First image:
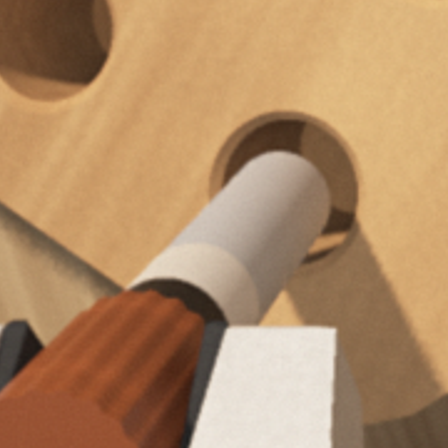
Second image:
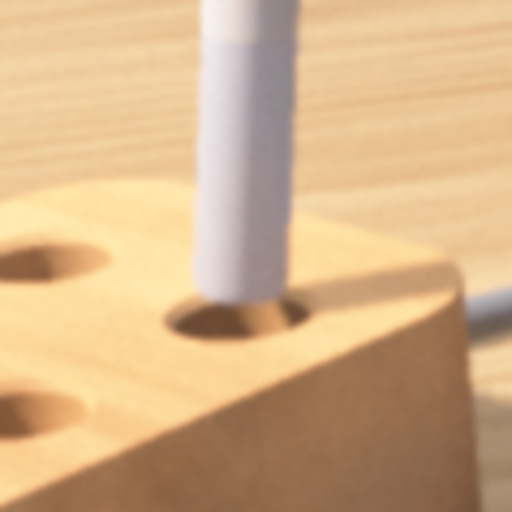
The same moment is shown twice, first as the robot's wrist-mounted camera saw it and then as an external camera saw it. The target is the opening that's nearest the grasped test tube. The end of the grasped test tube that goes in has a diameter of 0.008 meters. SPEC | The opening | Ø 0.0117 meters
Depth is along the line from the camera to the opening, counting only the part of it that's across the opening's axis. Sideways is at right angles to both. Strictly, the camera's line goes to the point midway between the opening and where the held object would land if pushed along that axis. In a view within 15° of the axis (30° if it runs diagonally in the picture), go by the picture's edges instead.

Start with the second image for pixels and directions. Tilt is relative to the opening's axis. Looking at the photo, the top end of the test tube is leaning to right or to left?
right

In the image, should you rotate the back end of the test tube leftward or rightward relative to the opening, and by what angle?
Leftward, 7°

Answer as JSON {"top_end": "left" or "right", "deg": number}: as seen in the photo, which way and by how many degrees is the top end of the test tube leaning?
{"top_end": "right", "deg": 7}

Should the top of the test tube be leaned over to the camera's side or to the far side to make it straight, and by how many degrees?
To the camera's side, 4 degrees.

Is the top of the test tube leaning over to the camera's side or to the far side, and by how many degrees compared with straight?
To the far side, 4 degrees.
